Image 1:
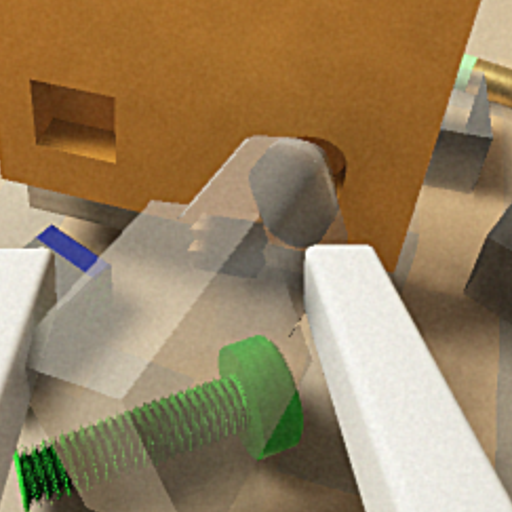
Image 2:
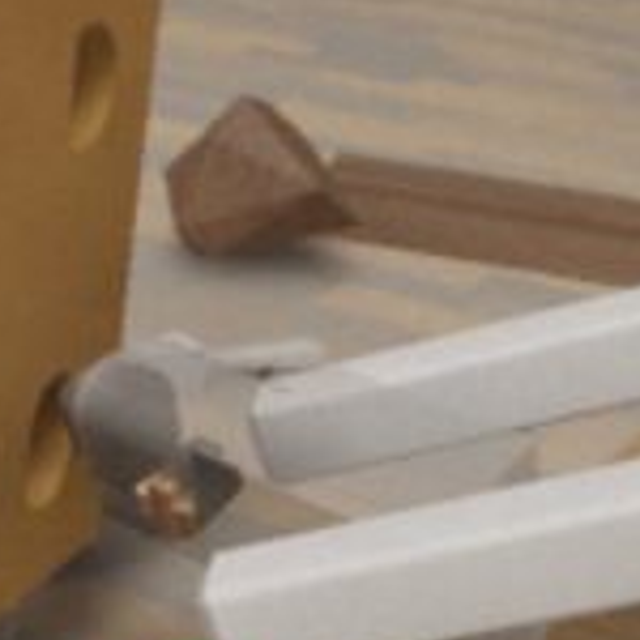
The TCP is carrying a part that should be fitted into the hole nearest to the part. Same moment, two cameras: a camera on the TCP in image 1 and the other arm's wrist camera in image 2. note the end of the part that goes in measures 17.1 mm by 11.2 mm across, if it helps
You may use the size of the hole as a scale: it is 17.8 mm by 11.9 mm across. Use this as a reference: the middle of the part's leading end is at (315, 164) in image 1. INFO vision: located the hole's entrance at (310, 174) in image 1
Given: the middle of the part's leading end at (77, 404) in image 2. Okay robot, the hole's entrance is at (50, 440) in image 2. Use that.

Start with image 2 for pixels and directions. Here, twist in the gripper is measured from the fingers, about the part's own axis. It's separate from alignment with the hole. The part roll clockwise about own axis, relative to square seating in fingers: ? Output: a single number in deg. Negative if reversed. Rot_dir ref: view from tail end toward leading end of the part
-22

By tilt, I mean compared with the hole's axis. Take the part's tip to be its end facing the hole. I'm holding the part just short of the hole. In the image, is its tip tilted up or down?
Up

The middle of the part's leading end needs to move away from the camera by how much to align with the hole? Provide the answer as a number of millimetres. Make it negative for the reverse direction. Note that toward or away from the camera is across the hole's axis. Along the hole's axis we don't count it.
1.7

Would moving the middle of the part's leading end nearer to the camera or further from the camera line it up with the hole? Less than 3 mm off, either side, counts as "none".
none

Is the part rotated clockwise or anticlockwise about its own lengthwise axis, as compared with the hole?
Anticlockwise

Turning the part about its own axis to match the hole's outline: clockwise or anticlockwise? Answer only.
Clockwise

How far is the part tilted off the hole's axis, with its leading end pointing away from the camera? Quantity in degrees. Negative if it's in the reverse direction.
16

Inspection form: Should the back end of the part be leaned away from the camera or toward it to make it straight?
The back end should be leaned 16° away from the camera.

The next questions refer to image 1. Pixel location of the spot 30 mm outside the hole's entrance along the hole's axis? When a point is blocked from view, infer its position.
(281, 316)

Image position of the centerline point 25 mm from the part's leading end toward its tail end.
(243, 263)

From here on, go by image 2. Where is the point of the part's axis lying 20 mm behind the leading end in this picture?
(202, 459)

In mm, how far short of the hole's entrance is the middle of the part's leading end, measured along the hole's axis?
2.9 mm

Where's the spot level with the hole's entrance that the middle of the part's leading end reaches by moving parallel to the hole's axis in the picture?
(57, 398)

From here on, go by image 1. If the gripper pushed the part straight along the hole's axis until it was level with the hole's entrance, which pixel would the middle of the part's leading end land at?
(317, 152)

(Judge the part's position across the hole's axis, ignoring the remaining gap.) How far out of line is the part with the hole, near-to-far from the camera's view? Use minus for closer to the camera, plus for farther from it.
-5.5 mm

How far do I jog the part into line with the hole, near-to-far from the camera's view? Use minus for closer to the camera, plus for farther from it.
+5.5 mm
